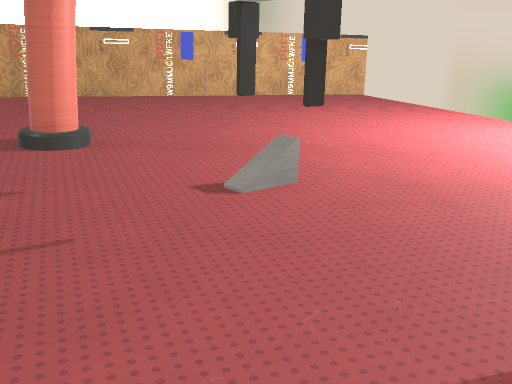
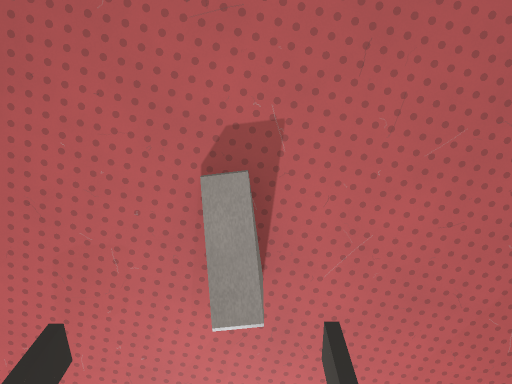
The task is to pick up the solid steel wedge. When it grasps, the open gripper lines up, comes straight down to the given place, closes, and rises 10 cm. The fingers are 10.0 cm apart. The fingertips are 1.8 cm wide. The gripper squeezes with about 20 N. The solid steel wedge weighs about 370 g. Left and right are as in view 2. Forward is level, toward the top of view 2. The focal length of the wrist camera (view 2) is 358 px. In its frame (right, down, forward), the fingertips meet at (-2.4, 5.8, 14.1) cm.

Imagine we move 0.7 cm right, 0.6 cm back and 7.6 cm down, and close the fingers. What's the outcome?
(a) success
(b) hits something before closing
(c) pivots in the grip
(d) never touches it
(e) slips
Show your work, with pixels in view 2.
Open fingertips: (145, 254) and (311, 253)
Their height above the table: 0.6 cm
Way in: clear.
The fingers overlap it by 3.3 cm from their tips.
Width at the pads: 2.7 cm
Once gripped, the pads press on it head-on.
Weight: about 370 g
Center of mass: (234, 257), 0.4 cm horizontally from the middle of where it's gripped
The pads can hold that.
Answer: a

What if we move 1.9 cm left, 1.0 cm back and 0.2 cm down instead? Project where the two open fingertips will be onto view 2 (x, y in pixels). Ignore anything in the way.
(31, 354) and (274, 353)

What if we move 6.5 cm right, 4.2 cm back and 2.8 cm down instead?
(237, 364) and (434, 363)

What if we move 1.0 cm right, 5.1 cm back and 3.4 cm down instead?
(136, 367) and (323, 366)

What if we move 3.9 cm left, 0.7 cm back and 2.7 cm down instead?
(18, 308) and (228, 306)
